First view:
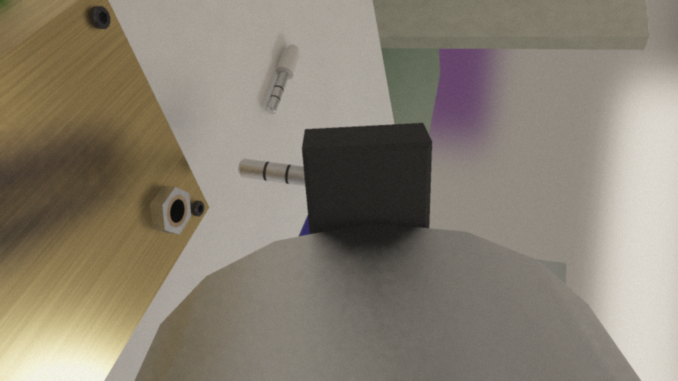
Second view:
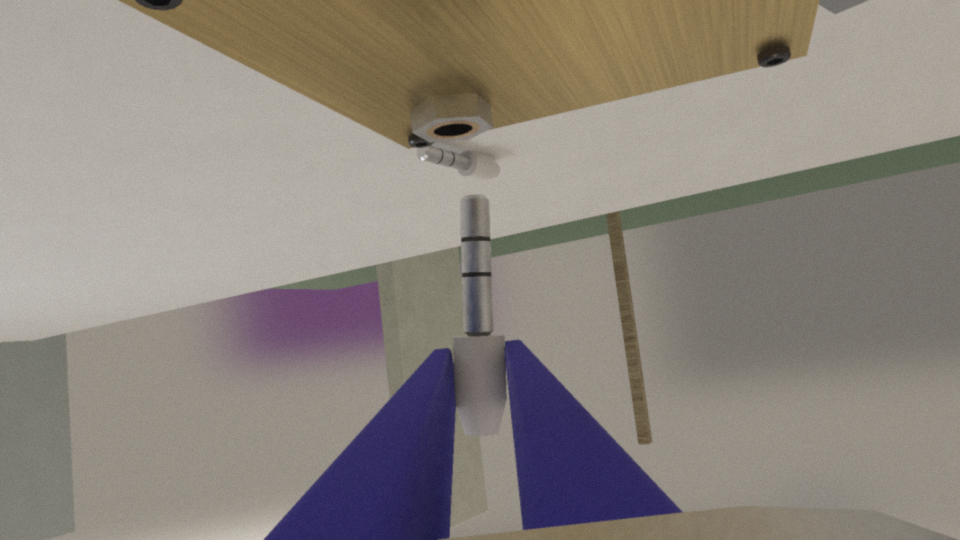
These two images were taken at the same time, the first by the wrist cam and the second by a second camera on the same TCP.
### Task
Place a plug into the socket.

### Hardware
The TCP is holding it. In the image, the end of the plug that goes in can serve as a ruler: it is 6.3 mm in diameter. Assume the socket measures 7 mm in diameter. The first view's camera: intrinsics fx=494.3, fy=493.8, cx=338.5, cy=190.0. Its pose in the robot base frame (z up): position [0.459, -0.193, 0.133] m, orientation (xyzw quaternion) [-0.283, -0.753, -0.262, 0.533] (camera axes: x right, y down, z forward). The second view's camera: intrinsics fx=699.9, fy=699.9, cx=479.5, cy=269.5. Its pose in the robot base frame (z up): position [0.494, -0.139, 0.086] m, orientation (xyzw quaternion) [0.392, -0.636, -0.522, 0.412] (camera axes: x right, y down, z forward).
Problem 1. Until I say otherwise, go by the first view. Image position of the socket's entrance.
(177, 211)
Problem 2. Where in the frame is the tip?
(240, 167)
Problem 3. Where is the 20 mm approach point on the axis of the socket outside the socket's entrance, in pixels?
(239, 218)
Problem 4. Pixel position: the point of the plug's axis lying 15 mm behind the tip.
(283, 173)
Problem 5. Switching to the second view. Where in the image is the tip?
(474, 196)
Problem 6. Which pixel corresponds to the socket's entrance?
(453, 129)
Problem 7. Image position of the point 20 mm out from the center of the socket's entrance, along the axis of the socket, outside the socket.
(466, 241)
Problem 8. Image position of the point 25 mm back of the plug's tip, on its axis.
(477, 312)
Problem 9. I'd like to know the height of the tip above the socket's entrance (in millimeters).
5.9
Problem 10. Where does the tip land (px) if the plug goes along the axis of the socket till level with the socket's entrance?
(471, 169)
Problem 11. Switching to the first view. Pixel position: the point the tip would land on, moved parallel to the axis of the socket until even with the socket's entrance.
(225, 166)
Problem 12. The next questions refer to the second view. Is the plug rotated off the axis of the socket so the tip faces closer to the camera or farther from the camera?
closer
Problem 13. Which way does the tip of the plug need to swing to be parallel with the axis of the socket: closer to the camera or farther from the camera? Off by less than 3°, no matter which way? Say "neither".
farther
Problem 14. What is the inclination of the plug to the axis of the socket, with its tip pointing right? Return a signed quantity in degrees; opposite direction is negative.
5
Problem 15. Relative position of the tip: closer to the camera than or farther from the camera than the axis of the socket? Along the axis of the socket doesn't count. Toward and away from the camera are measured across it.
farther
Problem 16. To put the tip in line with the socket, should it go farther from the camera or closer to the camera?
closer
